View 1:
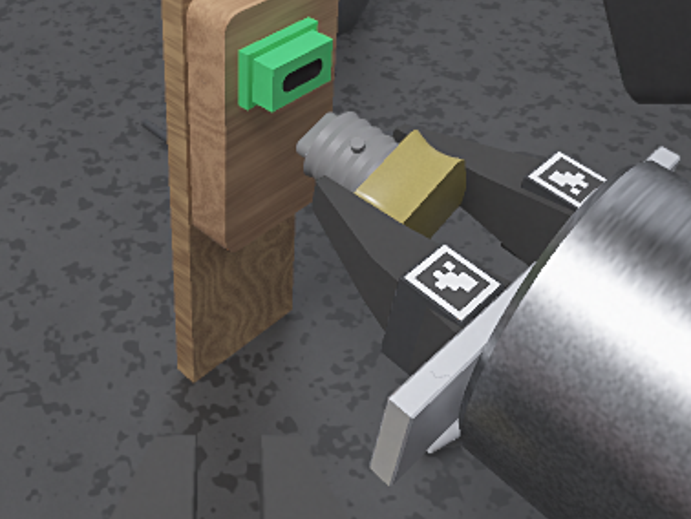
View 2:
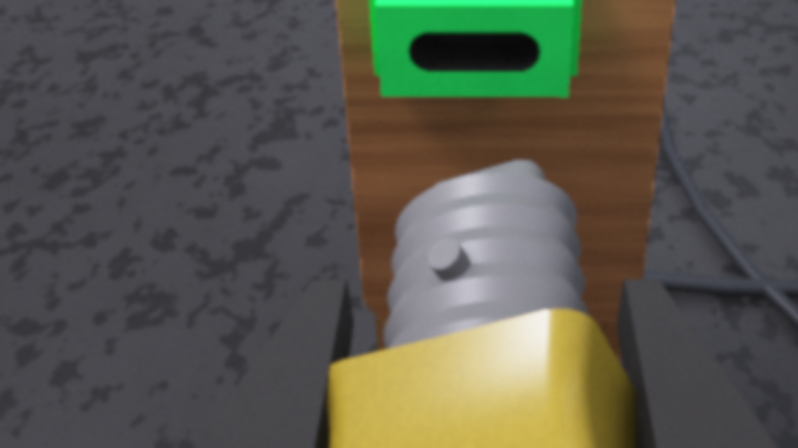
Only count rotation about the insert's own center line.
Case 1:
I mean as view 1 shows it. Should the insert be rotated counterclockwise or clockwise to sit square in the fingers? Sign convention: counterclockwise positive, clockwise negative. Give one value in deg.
-23
